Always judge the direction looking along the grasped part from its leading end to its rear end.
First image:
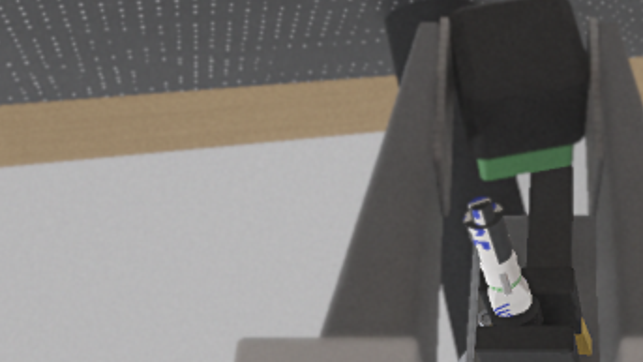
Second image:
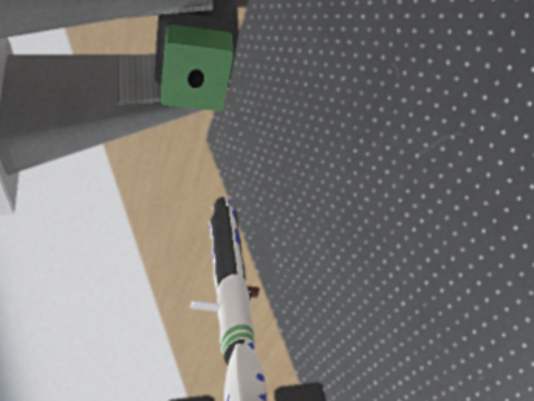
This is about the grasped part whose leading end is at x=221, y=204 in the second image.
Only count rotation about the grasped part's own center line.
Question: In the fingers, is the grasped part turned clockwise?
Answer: No
